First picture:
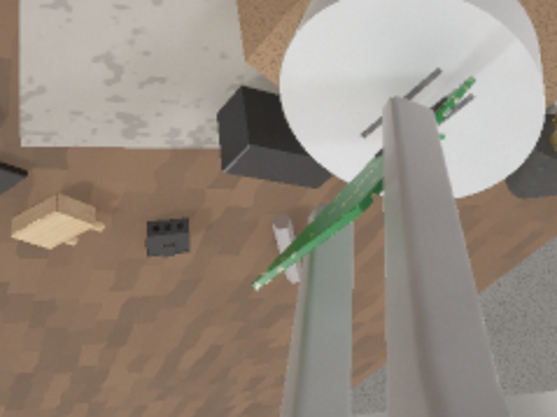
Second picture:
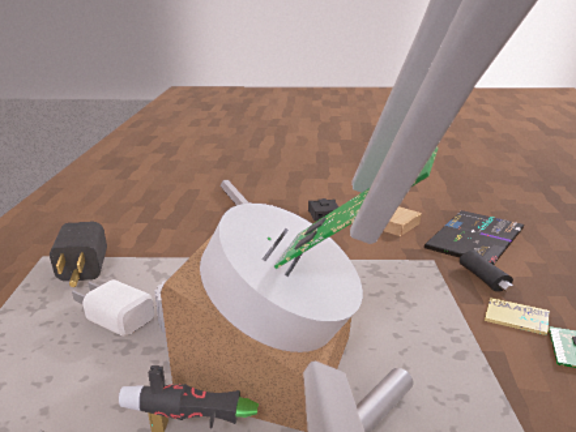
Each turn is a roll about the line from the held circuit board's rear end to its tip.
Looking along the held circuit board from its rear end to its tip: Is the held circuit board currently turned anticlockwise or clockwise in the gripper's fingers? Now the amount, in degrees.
13 degrees clockwise
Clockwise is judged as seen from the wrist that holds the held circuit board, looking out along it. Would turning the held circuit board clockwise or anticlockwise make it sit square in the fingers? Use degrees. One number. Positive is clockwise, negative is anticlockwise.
-13
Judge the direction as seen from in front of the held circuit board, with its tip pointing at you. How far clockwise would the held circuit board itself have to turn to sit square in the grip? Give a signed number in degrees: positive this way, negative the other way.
13
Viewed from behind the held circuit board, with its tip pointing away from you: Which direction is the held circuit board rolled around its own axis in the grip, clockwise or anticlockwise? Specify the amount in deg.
13 degrees clockwise
